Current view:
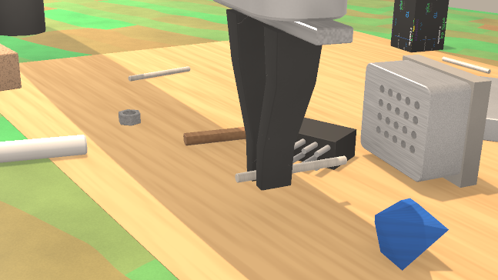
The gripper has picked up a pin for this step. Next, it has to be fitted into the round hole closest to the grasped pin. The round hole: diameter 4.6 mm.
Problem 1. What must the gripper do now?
It's lined up and straight, so slide it straight in.
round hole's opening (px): [412, 149]
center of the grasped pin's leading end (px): [345, 160]
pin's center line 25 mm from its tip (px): [300, 167]
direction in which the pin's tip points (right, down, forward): [0.88, -0.12, 0.45]
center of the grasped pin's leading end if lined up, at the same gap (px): [345, 160]
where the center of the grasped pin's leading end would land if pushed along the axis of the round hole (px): [412, 149]
